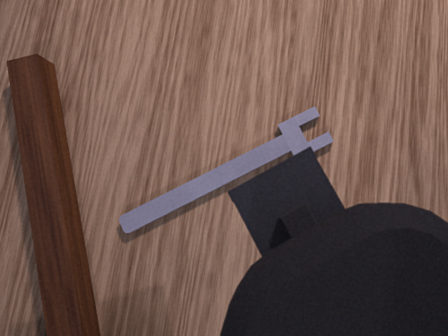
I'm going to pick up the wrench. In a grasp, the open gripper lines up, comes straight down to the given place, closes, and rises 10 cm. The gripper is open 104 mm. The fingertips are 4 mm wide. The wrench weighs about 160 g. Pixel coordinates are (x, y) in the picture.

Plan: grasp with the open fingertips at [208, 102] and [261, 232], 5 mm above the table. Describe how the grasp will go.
It's held firmly, and lifts cleanly.
